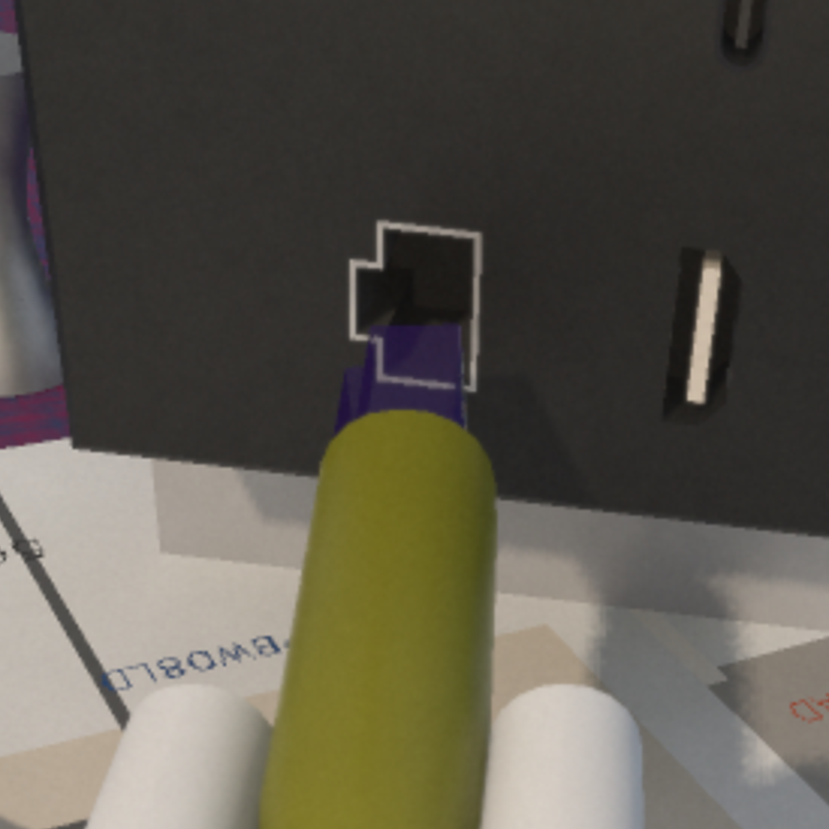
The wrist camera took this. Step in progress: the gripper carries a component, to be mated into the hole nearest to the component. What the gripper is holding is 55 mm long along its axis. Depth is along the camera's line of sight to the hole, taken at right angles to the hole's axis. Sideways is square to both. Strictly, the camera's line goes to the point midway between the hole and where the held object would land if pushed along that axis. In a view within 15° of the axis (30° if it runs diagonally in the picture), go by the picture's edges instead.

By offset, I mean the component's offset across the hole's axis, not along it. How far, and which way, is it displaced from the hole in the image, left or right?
2.1 mm right

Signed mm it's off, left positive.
-2.1 mm

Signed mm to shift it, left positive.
2.1 mm

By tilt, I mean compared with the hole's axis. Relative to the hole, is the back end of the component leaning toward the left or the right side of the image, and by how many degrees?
Toward the right side, 8 degrees

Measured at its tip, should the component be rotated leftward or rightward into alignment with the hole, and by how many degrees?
Rightward, 8°

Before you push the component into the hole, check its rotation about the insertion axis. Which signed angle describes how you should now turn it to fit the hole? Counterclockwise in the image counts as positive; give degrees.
-5°

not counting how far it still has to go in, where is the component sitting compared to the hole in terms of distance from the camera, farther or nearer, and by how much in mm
farther, 1.8 mm

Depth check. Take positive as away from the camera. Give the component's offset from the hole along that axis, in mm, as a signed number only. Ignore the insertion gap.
+1.8

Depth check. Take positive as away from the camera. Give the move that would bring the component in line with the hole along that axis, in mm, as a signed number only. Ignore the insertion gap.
-1.8
